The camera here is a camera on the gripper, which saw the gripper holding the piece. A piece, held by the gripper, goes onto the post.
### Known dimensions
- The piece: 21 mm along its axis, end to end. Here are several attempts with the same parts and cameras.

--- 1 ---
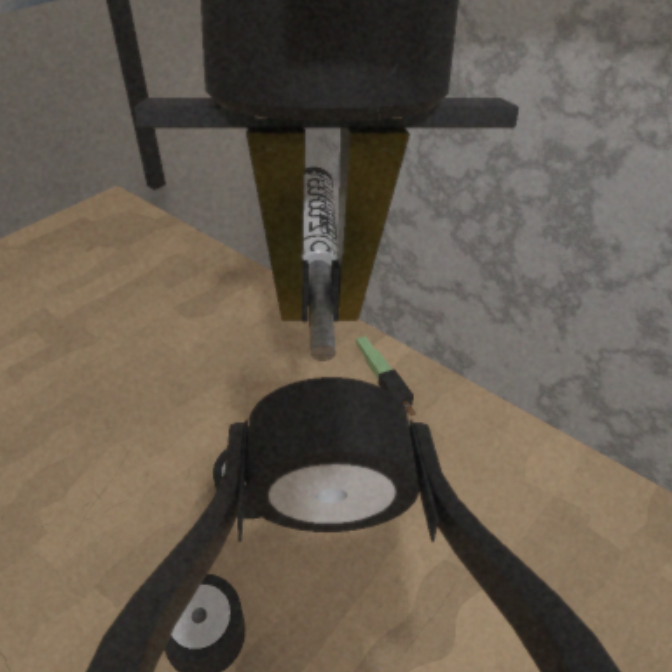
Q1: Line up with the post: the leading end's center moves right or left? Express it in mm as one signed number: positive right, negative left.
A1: -0.1
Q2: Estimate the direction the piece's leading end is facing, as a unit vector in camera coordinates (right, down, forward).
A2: [0.00, -0.71, 0.70]
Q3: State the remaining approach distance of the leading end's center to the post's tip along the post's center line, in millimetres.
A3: 23.4 mm

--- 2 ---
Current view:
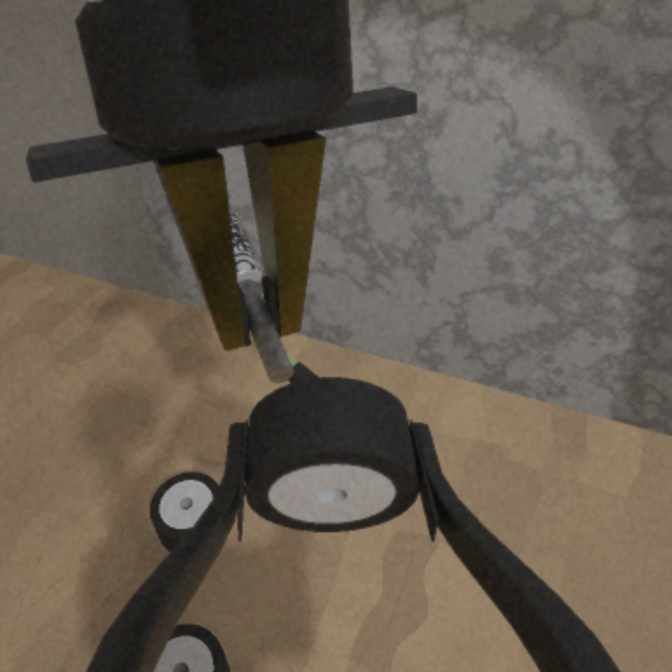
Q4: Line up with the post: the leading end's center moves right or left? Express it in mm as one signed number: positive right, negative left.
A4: -6.3
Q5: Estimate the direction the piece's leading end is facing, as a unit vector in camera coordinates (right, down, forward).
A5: [0.00, -0.71, 0.70]
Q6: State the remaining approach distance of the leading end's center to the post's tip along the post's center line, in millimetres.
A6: 18.3 mm

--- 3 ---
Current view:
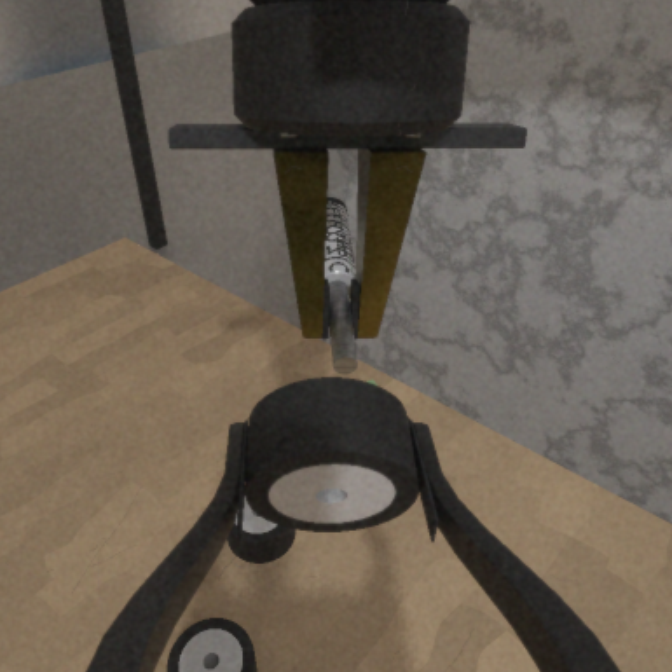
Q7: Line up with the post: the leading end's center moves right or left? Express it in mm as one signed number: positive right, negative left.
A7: 6.5
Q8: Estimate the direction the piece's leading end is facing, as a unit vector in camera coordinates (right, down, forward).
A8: [0.00, -0.71, 0.70]
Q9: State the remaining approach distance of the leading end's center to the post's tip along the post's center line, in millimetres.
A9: 24.1 mm

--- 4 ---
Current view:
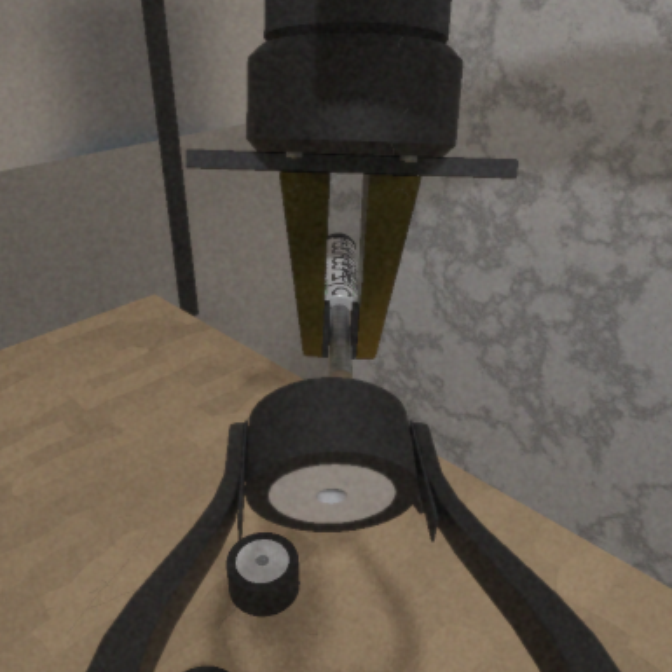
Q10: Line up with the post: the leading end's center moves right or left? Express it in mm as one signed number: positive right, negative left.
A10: 3.9
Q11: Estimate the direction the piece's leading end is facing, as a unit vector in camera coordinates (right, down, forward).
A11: [0.00, -0.71, 0.70]
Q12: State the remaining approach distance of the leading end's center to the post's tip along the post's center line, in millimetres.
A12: 27.2 mm

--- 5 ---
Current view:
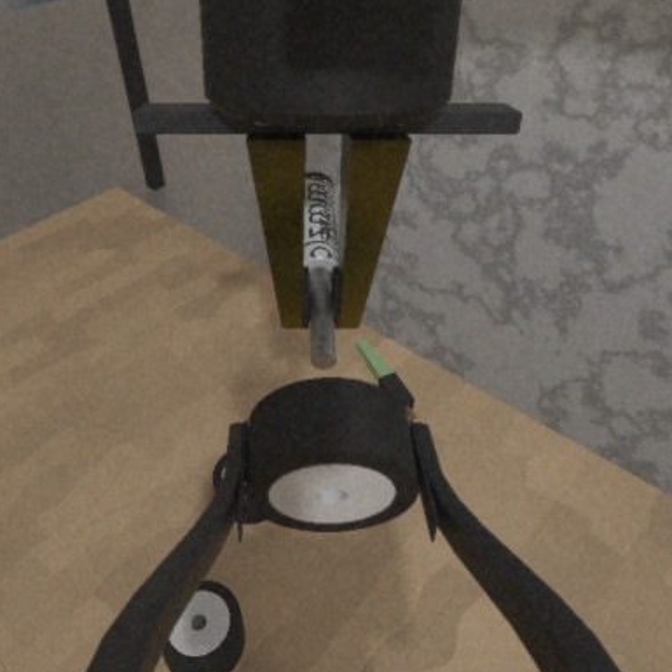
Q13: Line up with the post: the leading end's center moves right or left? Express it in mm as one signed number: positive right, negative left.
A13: 0.0
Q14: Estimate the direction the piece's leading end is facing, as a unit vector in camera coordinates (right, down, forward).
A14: [0.00, -0.71, 0.70]
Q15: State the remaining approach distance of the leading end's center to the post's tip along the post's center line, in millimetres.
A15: 20.3 mm

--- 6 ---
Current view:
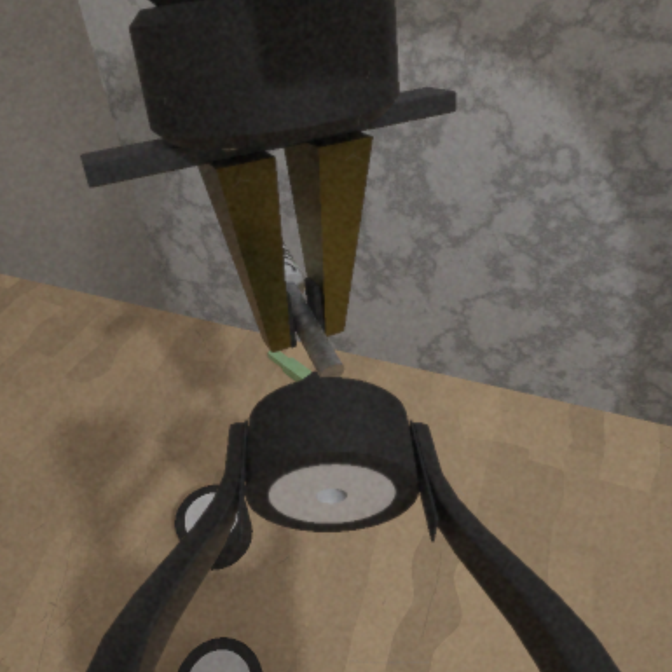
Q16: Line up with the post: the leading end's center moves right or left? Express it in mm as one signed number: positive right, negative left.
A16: 7.6
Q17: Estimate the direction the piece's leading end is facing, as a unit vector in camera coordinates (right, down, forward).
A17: [0.00, -0.71, 0.70]
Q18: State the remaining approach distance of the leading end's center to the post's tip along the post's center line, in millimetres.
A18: 14.2 mm

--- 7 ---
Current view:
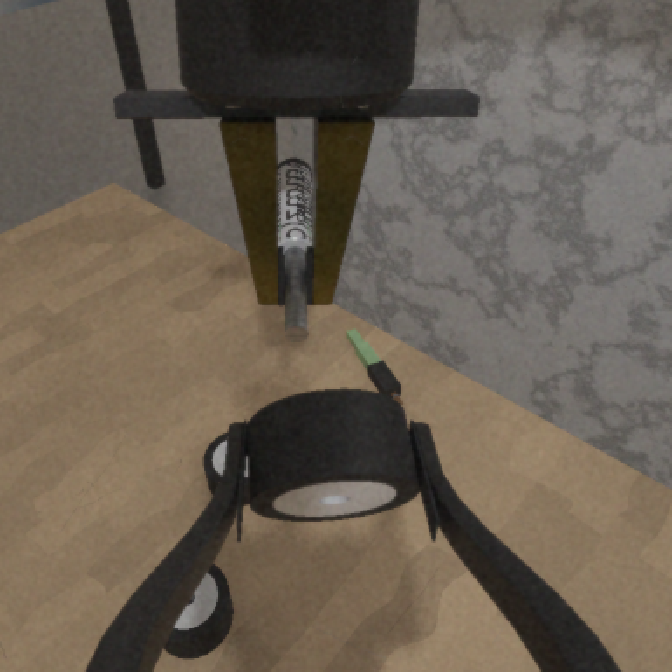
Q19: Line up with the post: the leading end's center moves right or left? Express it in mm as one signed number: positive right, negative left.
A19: -7.3
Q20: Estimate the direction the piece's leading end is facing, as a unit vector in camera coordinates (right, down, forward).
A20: [-0.07, -0.83, 0.56]
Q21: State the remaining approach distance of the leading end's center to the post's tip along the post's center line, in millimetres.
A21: 32.5 mm
